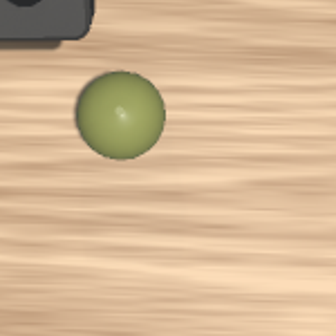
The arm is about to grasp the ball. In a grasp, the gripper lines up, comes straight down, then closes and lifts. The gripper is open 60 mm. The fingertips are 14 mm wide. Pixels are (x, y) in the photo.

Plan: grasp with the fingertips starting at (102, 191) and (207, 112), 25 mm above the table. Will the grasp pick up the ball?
No
